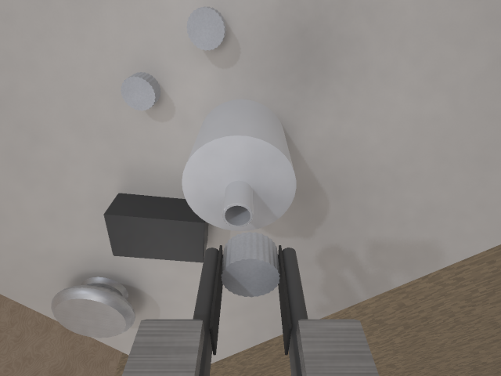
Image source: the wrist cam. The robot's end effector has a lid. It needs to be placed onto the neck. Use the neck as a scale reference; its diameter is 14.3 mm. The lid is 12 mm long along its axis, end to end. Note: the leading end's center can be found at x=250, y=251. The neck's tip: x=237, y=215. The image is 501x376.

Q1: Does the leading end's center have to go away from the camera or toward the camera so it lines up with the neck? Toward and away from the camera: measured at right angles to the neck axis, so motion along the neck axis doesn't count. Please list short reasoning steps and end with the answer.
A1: Leading end at x=250, y=251, neck at x=237, y=215
Gap along the axis ≈ 25.6 mm
Pushed straight on, it lands at x=250, y=209
Its miss has a component of 6.9 px toward the camera
Scale that way ≈ 1.72 px/mm
Offset = 6.9 / 1.72 = 4.0 mm
=> Away
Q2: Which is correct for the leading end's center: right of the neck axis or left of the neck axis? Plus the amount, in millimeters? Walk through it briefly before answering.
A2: Leading end at x=250, y=251, neck at x=237, y=215
Gap along the axis ≈ 25.6 mm
Pushed straight on, it lands at x=250, y=209
Its miss has a component of 12.7 px right
Scale that way ≈ 2.2 px/mm
Offset = 12.7 / 2.2 = 5.8 mm
=> Right, 5.8 mm
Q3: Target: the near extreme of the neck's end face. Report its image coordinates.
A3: x=237, y=203
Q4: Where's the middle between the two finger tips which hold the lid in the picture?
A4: x=250, y=258
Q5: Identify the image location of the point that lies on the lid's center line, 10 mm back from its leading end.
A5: x=250, y=273
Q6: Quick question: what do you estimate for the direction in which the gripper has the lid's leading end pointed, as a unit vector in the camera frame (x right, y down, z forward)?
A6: [0.00, -0.56, 0.83]
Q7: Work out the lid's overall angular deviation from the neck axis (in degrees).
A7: 0°
